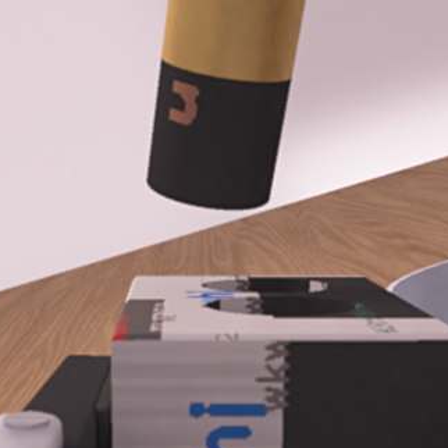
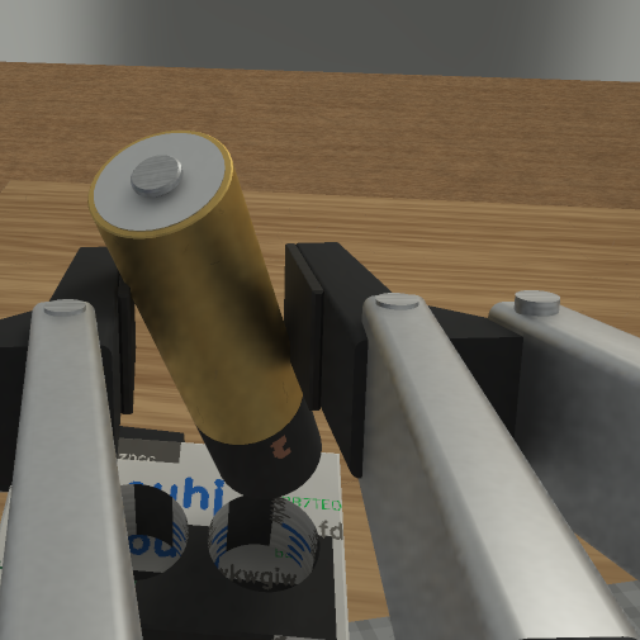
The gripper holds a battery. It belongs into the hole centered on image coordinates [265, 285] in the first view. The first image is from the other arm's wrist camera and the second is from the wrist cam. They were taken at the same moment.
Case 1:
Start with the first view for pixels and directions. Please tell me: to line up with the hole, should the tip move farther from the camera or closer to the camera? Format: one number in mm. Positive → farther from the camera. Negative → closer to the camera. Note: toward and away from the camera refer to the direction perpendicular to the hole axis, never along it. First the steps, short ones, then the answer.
The first view: tip at (207, 191), hole at (265, 285)
The second view: tip at (268, 450), hole at (263, 540)
Let g be the gap along the axis, d the offset away from the first view's camera, and s the offset to the right in the first view
s ≈ -8.7 mm
In the first view it looks 13.6 mm out along the axis: 0.99 g + 0.11 d = 13.6
In the second view it looks -0.9 mm across the axis (right is positive): 1.0 d + 0.02 s = -0.9
Solving: g = 13.8 mm, d = -0.7 mm
Answer: 0.7
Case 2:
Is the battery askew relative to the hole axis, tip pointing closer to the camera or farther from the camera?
Farther
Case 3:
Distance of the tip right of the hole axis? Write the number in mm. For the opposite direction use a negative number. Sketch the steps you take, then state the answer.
Tip at (207, 191), hole at (265, 285)
Gap along the axis ≈ 13.8 mm
Pushed straight in, it lands at (207, 285)
Its miss has a component of 58.1 px left
Scale that way ≈ 6.71 px/mm
Offset = 58.1 / 6.71 = 8.7 mm
Answer: -8.7
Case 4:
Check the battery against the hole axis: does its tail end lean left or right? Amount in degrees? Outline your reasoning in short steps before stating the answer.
Tip at (207, 191)
20 mm back along its center line: (229, 50)
If it were straight, that would be at (208, 47)
The difference has a component of 21.4 px right
At about 7.17 px/mm, that's 21.4 / 7.17 = 3.0 mm
Its tail end leans asin(3.0 / 20) = 9° that way, so its tip points left
Answer: 9 deg right
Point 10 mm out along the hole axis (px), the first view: (266, 217)
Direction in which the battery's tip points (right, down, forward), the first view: [-0.14, 0.87, 0.47]
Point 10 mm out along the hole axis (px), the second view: (267, 507)
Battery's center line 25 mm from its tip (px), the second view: (234, 367)
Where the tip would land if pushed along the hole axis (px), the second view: (263, 498)
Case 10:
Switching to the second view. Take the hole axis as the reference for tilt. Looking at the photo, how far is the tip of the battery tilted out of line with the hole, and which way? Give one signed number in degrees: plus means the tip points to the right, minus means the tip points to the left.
15°
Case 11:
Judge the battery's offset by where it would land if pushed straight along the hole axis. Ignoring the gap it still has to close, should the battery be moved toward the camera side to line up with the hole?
Yes
